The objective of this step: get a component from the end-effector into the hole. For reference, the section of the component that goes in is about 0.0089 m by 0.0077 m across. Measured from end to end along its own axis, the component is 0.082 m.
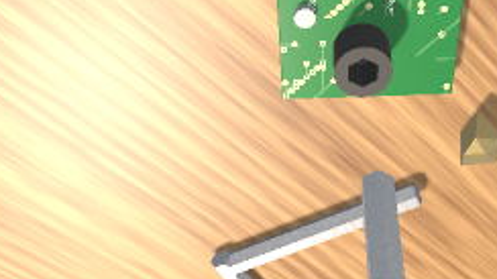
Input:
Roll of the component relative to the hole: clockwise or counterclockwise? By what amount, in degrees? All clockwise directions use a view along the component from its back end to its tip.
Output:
Clockwise, 2.2°
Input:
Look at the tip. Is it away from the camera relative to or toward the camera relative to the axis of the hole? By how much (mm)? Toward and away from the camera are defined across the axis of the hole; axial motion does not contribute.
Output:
Away, 0.2 mm
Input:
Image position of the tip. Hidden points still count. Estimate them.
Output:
(377, 181)
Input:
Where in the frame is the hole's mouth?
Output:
(363, 73)
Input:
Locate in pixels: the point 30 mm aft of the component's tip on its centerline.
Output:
(385, 271)
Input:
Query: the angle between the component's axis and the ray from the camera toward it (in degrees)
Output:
42.2°
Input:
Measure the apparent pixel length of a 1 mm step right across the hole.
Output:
3.6
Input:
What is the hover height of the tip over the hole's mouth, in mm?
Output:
45.0 mm
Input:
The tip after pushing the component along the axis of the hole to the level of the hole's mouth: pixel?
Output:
(366, 73)
